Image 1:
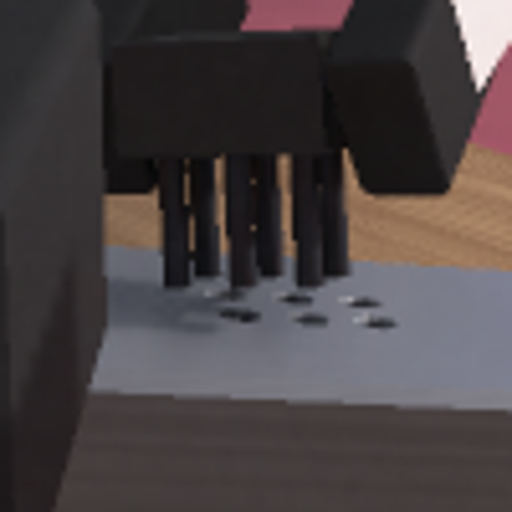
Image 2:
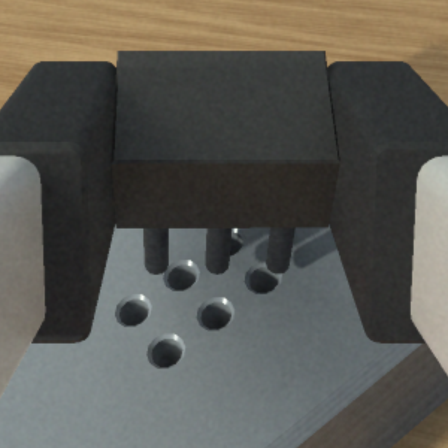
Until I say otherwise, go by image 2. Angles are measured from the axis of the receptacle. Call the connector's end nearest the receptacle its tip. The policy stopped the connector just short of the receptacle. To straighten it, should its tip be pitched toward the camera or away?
Its tip should be pitched toward the camera.
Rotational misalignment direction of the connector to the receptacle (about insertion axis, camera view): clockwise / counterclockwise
clockwise
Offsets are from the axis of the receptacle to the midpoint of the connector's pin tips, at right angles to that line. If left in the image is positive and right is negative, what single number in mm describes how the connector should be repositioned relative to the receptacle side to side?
+4.7 mm
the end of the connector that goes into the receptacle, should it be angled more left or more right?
right
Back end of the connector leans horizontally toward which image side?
Right
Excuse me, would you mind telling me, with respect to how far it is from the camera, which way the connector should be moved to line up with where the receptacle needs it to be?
Nearer the camera
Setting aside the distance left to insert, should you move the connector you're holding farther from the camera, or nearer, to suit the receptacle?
Nearer
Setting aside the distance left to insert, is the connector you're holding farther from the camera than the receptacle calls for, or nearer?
Farther
